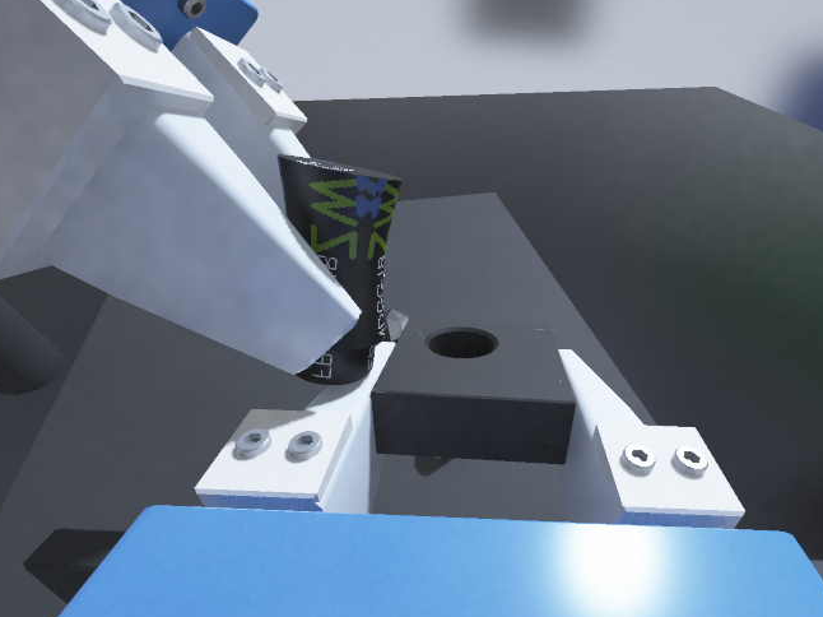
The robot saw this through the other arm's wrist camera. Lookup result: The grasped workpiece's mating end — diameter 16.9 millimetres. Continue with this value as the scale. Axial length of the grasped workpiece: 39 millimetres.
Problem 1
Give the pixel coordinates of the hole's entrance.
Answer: (461, 341)

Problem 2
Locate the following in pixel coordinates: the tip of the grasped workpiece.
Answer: (332, 365)

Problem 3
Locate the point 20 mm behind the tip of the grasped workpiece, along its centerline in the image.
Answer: (337, 274)

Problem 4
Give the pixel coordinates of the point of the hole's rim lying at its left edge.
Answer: (428, 342)

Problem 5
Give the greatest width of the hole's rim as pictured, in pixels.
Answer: 67

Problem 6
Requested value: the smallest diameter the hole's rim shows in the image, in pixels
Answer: 28

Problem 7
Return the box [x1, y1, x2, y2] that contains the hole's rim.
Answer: [428, 328, 494, 356]

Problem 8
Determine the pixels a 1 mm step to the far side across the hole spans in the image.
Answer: 1.8

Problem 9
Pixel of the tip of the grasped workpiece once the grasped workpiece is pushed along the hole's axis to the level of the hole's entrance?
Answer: (333, 371)

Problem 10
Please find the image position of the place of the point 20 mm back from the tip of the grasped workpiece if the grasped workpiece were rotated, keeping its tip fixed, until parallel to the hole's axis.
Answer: (319, 273)

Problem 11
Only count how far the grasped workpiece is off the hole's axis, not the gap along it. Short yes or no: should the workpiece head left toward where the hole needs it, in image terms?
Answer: No

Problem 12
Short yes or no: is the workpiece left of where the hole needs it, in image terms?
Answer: Yes

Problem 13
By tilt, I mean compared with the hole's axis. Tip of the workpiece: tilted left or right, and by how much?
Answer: Left by 9°

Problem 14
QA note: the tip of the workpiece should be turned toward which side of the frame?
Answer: Right

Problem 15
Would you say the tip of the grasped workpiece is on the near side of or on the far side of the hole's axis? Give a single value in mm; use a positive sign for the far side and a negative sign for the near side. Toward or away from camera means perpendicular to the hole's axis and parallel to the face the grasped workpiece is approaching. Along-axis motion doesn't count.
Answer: -12.2

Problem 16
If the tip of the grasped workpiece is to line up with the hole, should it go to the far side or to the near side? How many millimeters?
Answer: 12.2 mm to the far side
